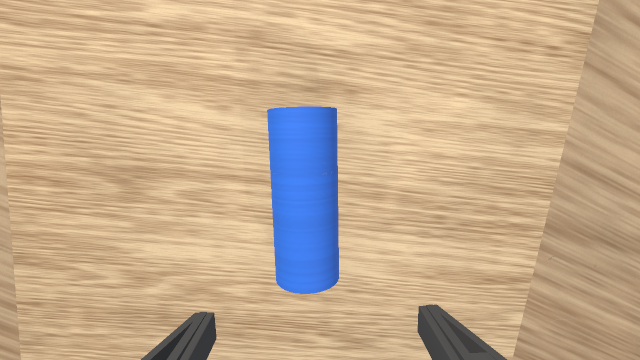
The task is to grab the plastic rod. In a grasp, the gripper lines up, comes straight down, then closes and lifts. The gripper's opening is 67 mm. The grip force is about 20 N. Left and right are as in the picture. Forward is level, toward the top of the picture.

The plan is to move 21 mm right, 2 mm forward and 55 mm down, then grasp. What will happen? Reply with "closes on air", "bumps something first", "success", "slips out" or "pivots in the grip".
bumps something first

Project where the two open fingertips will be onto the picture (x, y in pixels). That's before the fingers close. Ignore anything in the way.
(290, 250) and (419, 246)

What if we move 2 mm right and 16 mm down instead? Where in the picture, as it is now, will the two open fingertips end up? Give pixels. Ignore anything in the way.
(235, 297) and (408, 291)

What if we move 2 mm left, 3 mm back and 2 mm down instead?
(212, 328) and (409, 321)
